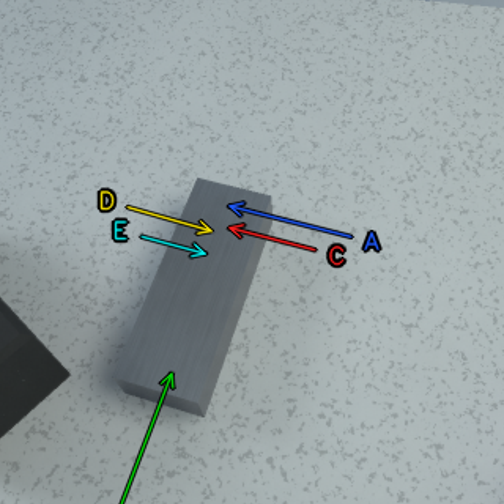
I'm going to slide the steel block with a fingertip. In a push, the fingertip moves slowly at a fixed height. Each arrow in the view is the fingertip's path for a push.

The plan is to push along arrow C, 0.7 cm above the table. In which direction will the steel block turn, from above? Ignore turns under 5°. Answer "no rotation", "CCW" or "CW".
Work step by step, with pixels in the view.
The push goes from (315, 249) to (229, 227).
In the view, it goes mostly left.
The center of mass is at (200, 291). Projected to the push's height, it's at (202, 296).
The push's line passes above the center of mass.
Pushing left, above the center of mass, turns it counterclockwise.
Answer: CCW
